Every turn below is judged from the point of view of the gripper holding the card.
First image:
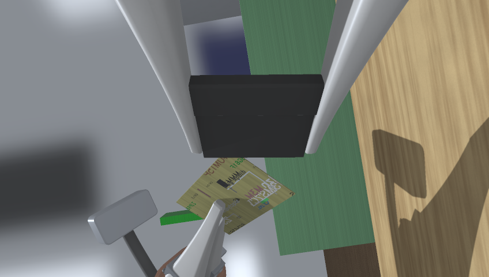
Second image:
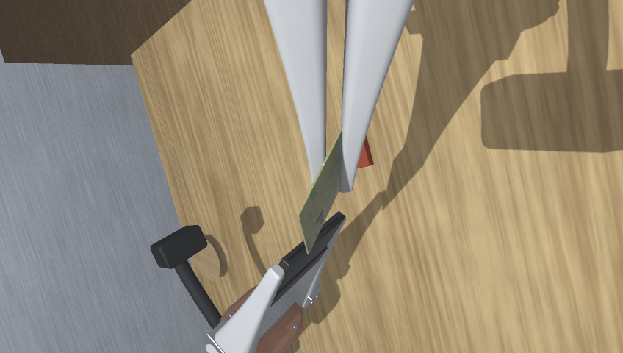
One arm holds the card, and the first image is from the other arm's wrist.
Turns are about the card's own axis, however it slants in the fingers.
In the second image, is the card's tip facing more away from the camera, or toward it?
away
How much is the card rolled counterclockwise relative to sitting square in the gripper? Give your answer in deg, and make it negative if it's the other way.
-26
